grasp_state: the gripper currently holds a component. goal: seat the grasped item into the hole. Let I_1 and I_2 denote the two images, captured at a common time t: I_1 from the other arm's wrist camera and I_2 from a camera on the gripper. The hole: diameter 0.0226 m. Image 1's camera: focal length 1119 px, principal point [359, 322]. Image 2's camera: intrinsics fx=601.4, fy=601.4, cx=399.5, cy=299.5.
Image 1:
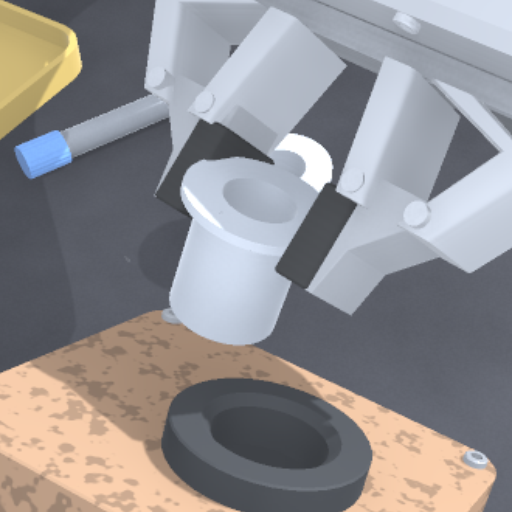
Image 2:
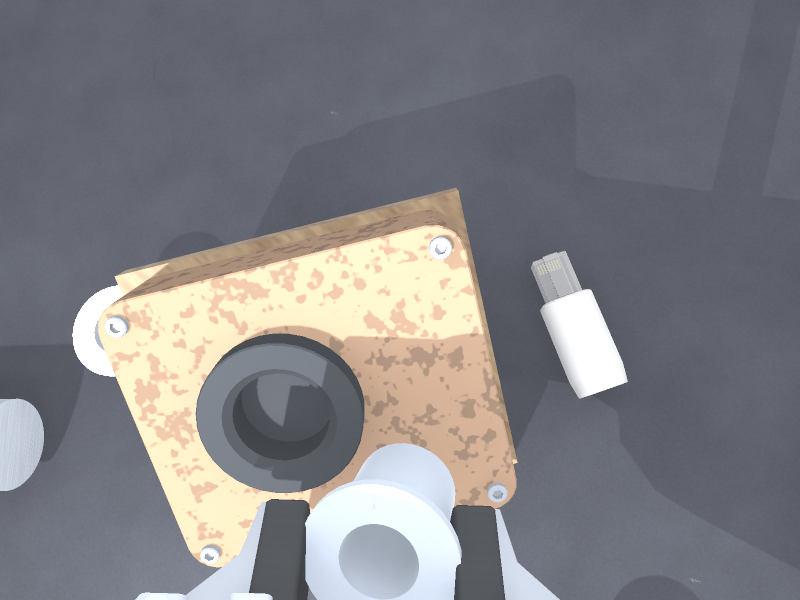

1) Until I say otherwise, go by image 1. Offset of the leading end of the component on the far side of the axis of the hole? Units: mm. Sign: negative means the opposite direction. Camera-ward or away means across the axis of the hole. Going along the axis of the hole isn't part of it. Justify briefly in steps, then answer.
Image 1: leading end at [222, 308], hole at [272, 428]
Image 2: leading end at [405, 490], hole at [279, 422]
Let g be the gap along the axis, d the offset away from image 1's camera, and s the offset to the right in image 1
s ≈ -15.1 mm
In image 1 it looks 20.7 mm out along the axis: 0.88 g + 0.48 d + 0.02 s = 20.7
In image 2 it looks 31.4 mm across the axis (right is positive): 0.87 d - 0.5 s = 31.4
Solving: g = 8.9 mm, d = 27.4 mm
So: 27.4
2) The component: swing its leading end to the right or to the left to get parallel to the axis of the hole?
Right
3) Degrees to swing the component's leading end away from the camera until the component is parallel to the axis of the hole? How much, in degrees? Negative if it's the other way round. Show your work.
If it were straight, the component would be seen about 67° from end-on
It's seen about 54° from end-on
Its rear end leans 67 - 54 = 13° nearer to the camera, so its leading end points further from the camera
So: -13
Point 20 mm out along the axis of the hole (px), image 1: [299, 333]
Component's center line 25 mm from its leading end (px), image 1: [257, 208]
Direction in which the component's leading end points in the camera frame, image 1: [-0.33, 0.76, 0.56]
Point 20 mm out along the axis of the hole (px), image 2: [260, 471]
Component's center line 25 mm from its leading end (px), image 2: [380, 555]
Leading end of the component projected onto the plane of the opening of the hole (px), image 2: [405, 467]
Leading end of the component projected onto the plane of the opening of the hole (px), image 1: [213, 347]
